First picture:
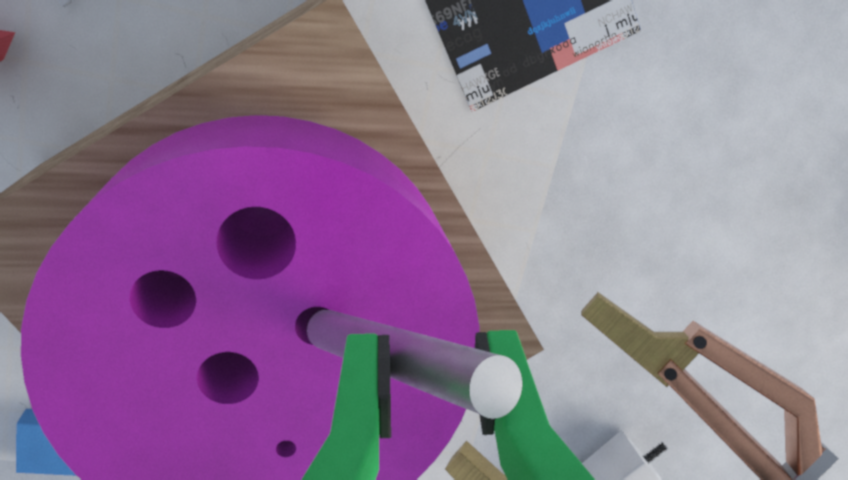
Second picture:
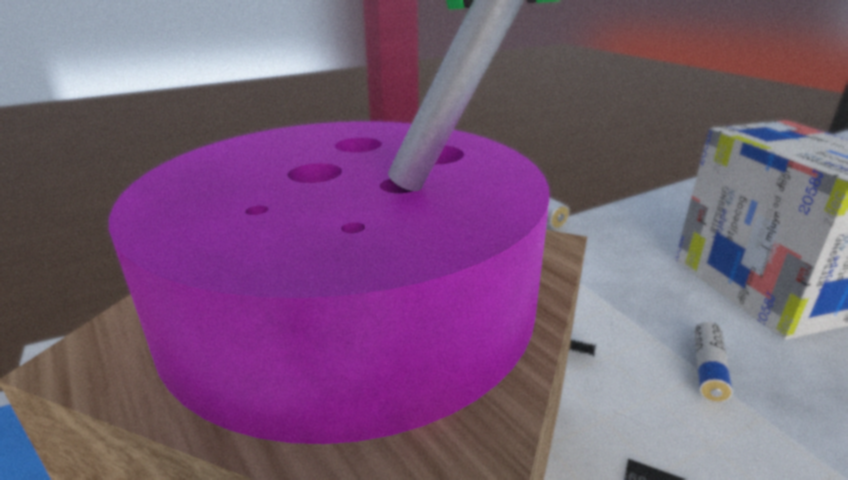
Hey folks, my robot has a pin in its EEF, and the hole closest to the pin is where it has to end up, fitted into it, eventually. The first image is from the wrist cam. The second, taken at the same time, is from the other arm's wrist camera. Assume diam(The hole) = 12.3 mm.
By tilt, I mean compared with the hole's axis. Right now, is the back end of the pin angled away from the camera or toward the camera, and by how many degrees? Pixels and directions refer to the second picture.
Toward the camera, 6 degrees
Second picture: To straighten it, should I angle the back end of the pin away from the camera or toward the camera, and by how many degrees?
Away from the camera, 6 degrees
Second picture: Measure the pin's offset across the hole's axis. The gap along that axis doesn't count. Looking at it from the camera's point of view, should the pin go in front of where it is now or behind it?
behind
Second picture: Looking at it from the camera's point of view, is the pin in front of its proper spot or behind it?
front
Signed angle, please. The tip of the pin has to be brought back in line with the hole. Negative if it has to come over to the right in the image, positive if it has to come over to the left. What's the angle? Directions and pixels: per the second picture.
-26°
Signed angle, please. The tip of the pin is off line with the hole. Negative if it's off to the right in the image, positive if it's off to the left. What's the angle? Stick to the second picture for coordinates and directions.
26°
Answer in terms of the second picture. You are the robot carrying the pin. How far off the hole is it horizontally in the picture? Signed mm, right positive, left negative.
+1.6 mm
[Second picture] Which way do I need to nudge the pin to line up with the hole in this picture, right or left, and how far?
Left, 1.6 mm
